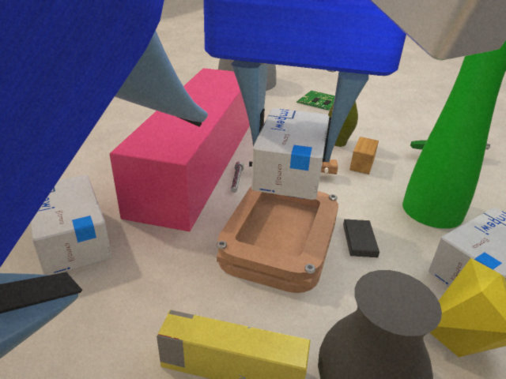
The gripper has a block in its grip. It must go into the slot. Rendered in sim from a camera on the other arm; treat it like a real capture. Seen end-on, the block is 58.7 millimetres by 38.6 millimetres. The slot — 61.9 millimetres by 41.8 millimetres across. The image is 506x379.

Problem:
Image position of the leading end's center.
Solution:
(290, 170)

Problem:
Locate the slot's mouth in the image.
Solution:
(280, 218)

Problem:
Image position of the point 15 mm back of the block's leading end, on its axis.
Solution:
(292, 150)

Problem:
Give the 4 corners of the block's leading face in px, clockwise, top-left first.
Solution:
(269, 146), (322, 153), (314, 200), (252, 190)

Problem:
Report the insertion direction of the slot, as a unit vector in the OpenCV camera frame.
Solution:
[-0.04, 0.83, 0.56]

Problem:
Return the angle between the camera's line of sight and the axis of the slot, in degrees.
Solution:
52.4

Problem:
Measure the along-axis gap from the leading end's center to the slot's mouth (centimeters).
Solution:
2.9

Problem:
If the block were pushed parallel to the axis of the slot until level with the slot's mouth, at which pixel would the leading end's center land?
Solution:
(286, 207)

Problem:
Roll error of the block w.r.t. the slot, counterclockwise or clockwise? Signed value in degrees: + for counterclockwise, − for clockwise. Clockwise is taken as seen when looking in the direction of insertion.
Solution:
6.6

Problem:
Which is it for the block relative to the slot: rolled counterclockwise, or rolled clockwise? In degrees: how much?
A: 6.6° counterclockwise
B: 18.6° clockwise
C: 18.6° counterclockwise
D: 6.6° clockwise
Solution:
A

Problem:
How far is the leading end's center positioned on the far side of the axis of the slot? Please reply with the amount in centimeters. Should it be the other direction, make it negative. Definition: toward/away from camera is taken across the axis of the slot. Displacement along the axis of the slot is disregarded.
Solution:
1.4

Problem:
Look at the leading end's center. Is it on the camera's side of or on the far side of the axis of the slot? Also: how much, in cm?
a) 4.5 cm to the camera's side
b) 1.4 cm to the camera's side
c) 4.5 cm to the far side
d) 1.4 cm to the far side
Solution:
d

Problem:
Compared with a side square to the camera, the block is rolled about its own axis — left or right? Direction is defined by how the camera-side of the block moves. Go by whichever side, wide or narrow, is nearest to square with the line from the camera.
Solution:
left
